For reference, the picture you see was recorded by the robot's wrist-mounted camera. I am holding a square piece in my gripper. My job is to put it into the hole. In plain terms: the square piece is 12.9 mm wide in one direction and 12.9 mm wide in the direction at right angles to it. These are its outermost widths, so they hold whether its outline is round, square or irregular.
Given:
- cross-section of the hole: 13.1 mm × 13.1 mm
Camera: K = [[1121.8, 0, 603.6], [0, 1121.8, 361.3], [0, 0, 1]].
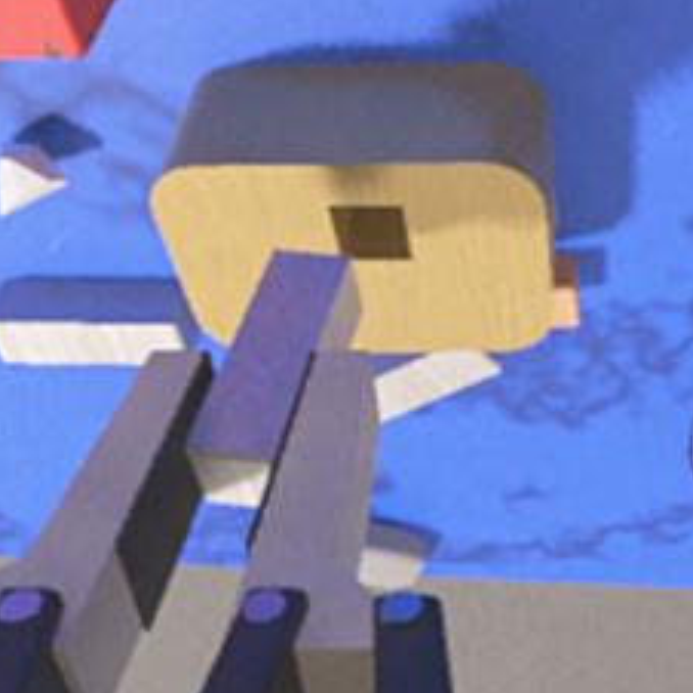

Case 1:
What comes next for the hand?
Tilt the square piece's rear end 7° right and 3° closer to the camera, pivoting on its tip. Move the square piece 6.7 mm right and 1.9 mm farther from the camera. Then slide it straight in.
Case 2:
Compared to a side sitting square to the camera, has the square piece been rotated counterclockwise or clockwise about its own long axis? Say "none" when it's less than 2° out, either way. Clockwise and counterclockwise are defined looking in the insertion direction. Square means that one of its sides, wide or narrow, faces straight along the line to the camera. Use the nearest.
counterclockwise
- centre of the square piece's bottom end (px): x=320, y=277
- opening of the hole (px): x=371, y=233
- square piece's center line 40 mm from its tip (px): x=241, y=473
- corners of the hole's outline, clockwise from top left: x=326, y=206, x=402, y=205, x=413, y=260, x=341, y=260
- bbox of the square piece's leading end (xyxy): [280, 249, 359, 304]
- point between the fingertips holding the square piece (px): x=269, y=391
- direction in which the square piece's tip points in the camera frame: [0.12, -0.75, 0.65]
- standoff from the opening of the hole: 15.0 mm
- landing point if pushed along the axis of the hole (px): x=334, y=217
